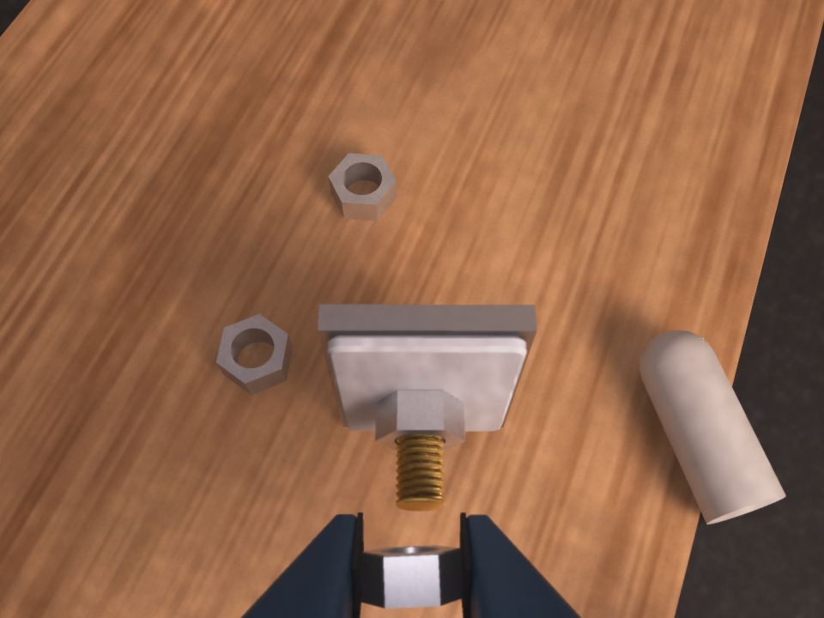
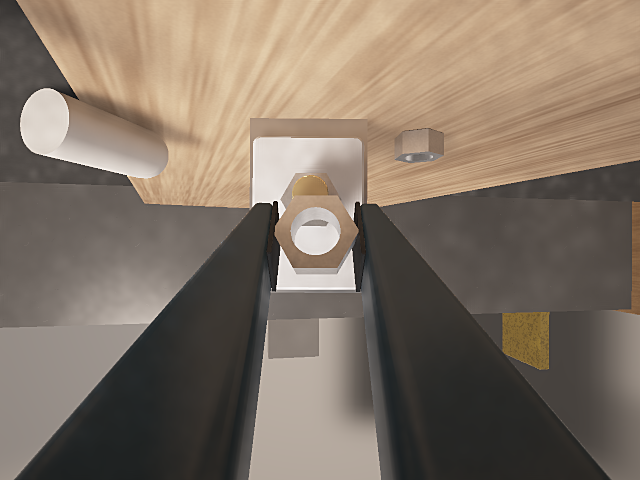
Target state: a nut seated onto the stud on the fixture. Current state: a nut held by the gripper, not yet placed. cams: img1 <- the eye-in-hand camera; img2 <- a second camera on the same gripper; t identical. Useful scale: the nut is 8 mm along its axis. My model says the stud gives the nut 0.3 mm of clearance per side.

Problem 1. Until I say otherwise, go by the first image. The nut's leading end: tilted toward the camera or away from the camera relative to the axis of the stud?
Toward

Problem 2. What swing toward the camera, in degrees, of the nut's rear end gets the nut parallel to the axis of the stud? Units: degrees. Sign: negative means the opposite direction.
14

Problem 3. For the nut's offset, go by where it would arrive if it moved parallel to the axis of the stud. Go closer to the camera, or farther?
Farther.

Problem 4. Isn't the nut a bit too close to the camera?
Yes

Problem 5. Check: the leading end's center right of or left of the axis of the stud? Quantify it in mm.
Left, 2 mm

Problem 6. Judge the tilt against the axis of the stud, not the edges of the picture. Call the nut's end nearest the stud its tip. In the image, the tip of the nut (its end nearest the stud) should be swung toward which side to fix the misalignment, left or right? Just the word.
right

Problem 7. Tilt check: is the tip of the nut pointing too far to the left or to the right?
left
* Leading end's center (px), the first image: (410, 550)
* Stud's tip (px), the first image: (420, 506)
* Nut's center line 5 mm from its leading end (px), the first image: (411, 579)
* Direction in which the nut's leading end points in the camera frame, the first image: [-0.04, -0.98, 0.20]
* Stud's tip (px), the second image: (310, 193)
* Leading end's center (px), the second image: (317, 240)
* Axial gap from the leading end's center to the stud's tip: 10 mm
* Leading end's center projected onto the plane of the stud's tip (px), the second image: (317, 241)
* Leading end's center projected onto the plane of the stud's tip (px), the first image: (410, 492)

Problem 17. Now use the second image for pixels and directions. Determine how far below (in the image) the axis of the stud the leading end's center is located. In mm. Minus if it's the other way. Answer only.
13

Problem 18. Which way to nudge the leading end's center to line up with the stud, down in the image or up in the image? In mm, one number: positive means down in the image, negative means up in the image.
-13
